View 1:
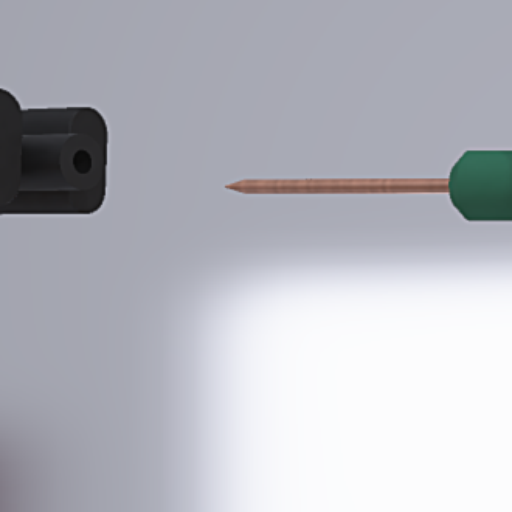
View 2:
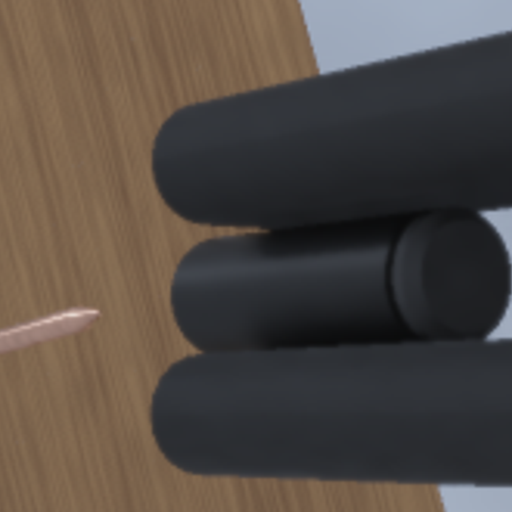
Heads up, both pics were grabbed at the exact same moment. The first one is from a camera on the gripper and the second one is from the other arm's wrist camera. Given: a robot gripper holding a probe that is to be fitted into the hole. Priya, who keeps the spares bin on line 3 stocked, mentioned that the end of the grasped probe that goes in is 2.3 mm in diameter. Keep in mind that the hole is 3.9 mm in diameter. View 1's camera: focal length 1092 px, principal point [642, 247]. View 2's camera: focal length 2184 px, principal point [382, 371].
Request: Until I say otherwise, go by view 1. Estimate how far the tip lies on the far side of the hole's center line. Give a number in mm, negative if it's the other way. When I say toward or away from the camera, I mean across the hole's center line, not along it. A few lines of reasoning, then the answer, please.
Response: View 1: tip at [225, 186], hole at [82, 161]
View 2: tip at [99, 313], hole at [223, 297]
Let g be the gap along the axis, d the offset away from view 1's camera, and s the offset downward in view 1
s ≈ 4.3 mm
In view 1 it looks 19.3 mm out along the axis: 0.72 g + 0.7 d - 0.01 s = 19.3
In view 2 it looks 0.4 mm across the axis (down is positive): 0.97 d + 0.22 s = 0.4
Solving: g = 27.4 mm, d = -0.6 mm
Answer: -0.6

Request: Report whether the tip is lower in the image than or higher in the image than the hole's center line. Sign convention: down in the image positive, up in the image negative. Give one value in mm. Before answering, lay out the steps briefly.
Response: Tip at [225, 186], hole at [82, 161]
Gap along the axis ≈ 27.5 mm
Pushed straight in, it lands at [81, 188]
Its miss has a component of 26.5 px down in the image
Scale that way ≈ 6.23 px/mm
Offset = 26.5 / 6.23 = 4.3 mm
Answer: 4.3

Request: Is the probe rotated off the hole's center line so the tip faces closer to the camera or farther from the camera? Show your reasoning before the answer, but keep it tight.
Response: Tip at [225, 186]
30 mm back along its center line: [408, 186]
If it were straight, that would be at [399, 184]
The difference has a component of 10.2 px farther from the camera
At about 3.42 px/mm, that's 10.2 / 3.42 = 3.0 mm
Its tail end leans asin(3.0 / 30) = 6° that way, so its tip points closer to the camera
Answer: Closer

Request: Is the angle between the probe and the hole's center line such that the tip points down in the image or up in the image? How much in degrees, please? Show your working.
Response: Tip at [225, 186]
30 mm back along its center line: [408, 186]
If it were straight, that would be at [399, 184]
The difference has a component of 2.0 px down in the image
At about 6.82 px/mm, that's 2.0 / 6.82 = 0.3 mm
Its tail end leans asin(0.3 / 30) = 1° that way, so its tip points up in the image
Answer: 1 deg up
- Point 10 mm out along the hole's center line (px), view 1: [133, 160]
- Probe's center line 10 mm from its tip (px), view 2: [47, 328]
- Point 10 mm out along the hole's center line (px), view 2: [157, 303]
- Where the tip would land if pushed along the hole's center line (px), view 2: [271, 298]
